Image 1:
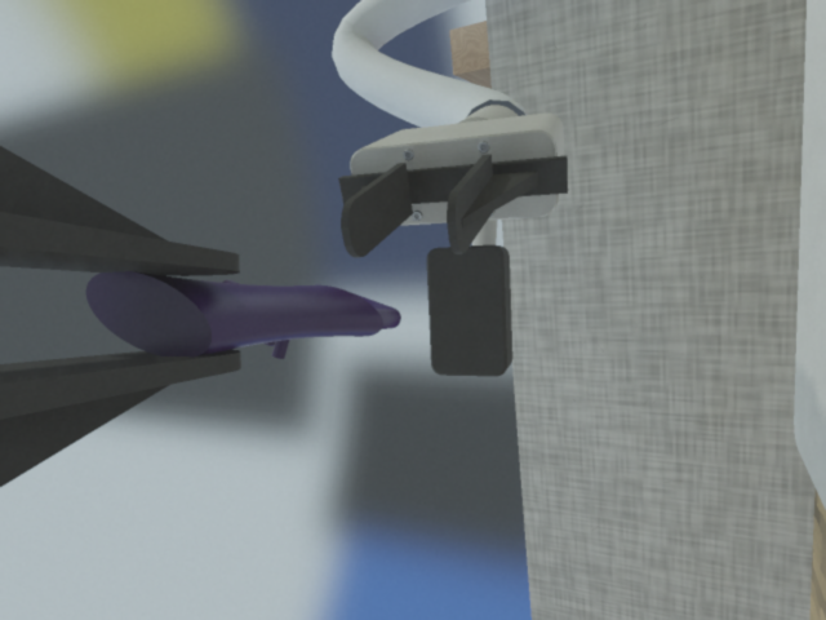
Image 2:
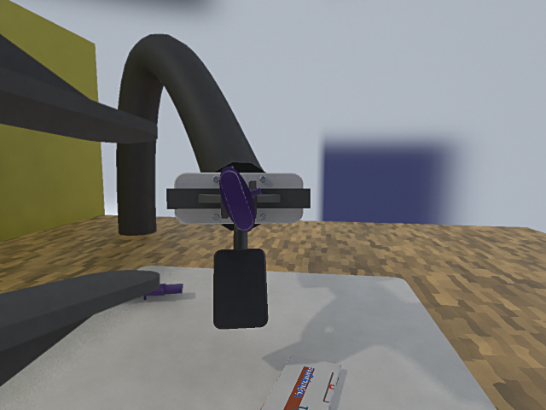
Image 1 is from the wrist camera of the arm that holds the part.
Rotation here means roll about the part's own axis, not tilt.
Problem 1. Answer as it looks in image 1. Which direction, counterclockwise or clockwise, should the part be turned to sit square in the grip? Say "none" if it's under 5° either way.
Counterclockwise
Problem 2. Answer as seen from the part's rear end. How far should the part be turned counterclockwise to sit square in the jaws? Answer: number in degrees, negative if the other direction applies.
19
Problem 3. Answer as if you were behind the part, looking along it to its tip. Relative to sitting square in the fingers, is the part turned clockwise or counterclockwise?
Clockwise
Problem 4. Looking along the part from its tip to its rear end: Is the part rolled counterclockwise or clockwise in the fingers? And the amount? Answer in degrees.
19° counterclockwise
